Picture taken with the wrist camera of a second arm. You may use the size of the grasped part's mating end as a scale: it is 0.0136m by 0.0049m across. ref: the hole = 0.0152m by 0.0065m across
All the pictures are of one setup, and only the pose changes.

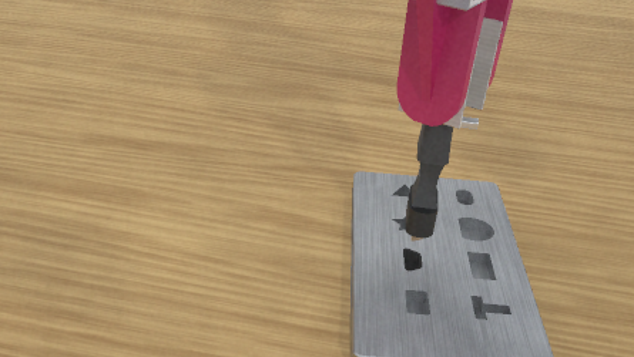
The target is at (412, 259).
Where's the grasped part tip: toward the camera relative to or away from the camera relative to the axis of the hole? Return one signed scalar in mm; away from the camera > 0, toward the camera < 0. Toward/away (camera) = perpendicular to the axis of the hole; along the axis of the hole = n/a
2.7
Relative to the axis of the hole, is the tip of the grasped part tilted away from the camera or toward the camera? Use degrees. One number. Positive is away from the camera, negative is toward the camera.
0
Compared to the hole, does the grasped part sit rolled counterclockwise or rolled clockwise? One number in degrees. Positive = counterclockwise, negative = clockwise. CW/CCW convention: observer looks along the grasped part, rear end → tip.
-4
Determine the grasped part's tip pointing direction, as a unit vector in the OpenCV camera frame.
[-0.05, 0.78, 0.62]

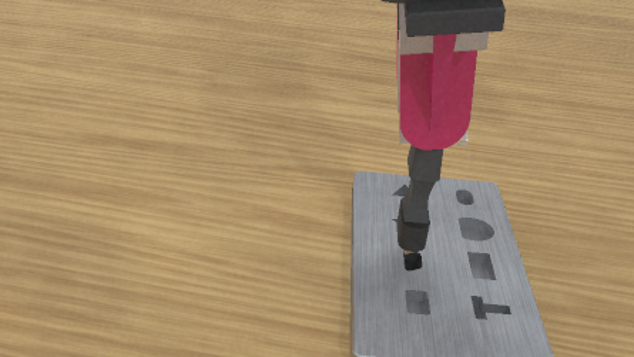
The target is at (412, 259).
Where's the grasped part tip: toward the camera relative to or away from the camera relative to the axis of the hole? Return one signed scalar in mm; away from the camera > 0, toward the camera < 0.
3.5
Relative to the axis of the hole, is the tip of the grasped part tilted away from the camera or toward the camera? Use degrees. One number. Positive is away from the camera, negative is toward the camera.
1
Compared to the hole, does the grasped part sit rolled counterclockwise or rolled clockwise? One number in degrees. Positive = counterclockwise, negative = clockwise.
0
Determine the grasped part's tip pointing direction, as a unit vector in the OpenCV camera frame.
[-0.05, 0.77, 0.63]

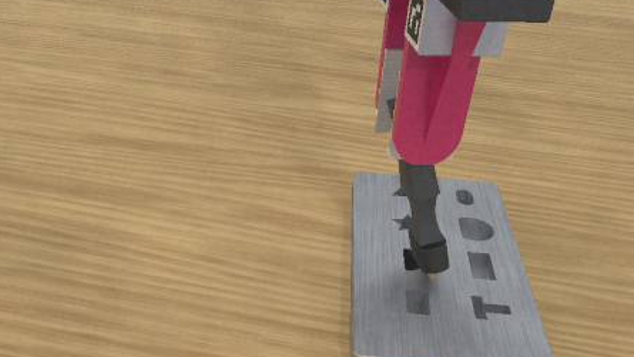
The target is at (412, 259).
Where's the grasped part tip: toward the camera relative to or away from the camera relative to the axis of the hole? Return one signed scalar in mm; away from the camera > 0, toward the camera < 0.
-8.0
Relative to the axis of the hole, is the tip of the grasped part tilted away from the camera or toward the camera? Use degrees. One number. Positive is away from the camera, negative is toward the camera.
-4
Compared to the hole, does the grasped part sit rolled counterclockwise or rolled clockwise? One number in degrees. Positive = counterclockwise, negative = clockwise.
11
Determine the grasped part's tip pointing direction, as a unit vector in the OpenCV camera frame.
[0.23, 0.84, 0.49]

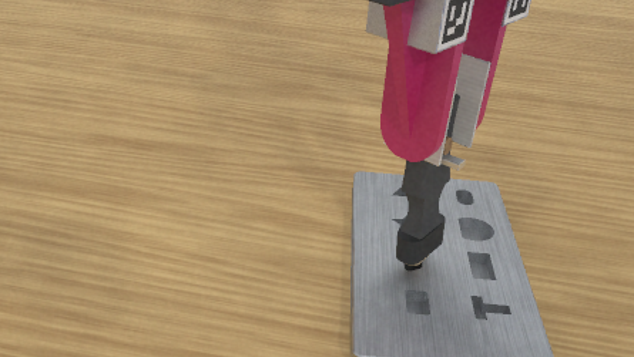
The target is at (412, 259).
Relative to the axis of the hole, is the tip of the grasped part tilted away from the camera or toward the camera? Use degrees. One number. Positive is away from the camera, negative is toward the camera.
4
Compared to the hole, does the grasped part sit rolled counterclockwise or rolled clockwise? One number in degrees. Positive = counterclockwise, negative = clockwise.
-38
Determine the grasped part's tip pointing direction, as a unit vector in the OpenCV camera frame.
[0.04, 0.75, 0.66]

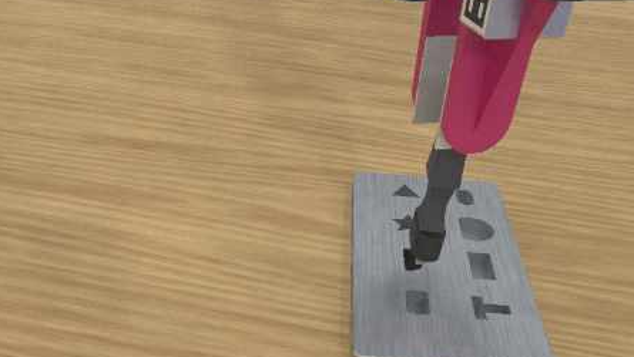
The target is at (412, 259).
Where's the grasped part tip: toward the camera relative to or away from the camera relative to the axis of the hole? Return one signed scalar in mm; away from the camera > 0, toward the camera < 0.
-5.7
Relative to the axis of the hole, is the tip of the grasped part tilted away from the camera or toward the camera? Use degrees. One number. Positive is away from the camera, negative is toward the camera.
-2
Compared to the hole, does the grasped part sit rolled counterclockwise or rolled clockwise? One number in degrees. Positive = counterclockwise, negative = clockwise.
-1
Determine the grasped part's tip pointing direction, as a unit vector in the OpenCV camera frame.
[-0.11, 0.79, 0.60]

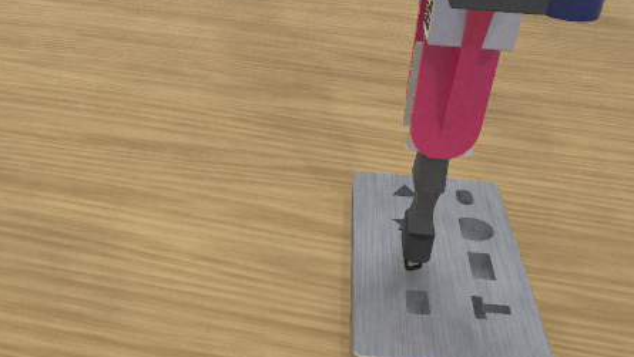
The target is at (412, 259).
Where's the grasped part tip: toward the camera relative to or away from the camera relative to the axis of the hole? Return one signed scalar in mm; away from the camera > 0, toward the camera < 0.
0.1
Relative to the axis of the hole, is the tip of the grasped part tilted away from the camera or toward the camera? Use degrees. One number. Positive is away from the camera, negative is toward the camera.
0
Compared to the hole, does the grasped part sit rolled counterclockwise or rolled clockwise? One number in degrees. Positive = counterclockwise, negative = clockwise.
0
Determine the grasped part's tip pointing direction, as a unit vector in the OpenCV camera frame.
[-0.05, 0.78, 0.62]

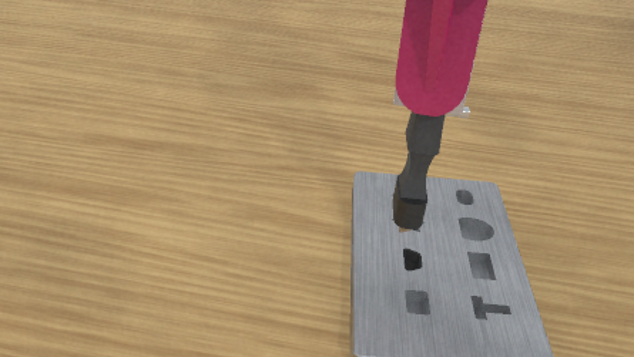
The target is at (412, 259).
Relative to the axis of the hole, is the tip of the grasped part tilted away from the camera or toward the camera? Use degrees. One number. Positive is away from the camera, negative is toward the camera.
0
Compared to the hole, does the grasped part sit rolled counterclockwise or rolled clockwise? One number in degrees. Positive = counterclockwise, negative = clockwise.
0
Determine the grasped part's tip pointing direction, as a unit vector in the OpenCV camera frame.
[-0.08, 0.78, 0.63]

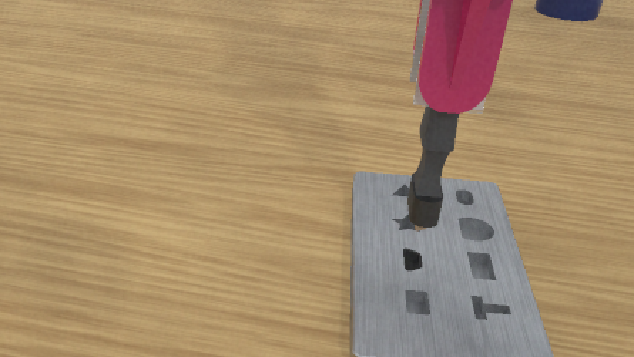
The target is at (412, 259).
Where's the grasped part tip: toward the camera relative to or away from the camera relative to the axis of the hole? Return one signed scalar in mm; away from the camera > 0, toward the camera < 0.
0.0
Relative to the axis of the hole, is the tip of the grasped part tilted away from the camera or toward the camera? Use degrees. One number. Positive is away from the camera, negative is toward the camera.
0
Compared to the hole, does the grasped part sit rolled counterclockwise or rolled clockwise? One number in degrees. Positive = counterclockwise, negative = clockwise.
0
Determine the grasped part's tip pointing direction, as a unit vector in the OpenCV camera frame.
[-0.05, 0.78, 0.62]
